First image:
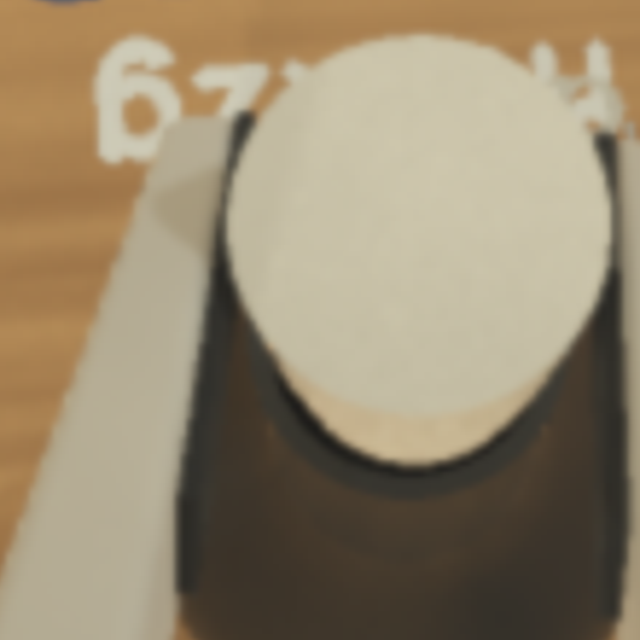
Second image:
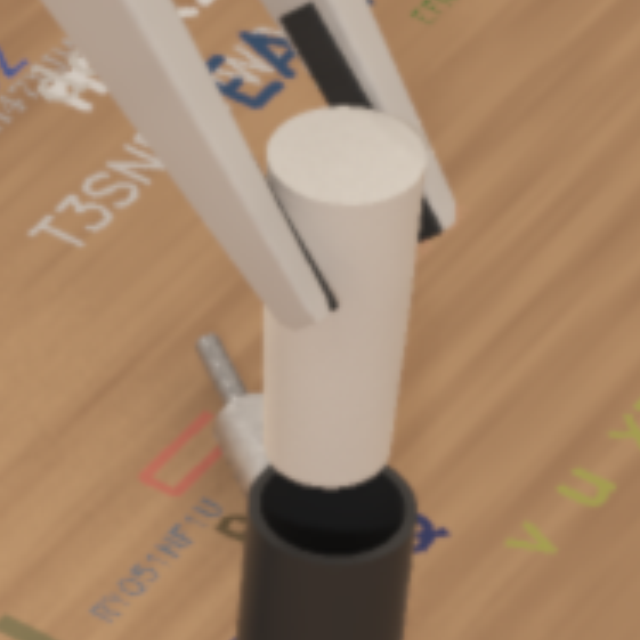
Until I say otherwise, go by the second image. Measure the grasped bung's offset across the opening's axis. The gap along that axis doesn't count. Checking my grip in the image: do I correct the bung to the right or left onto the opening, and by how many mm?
Right, 1.3 mm

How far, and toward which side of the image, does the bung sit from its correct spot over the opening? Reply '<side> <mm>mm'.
left 1.3mm
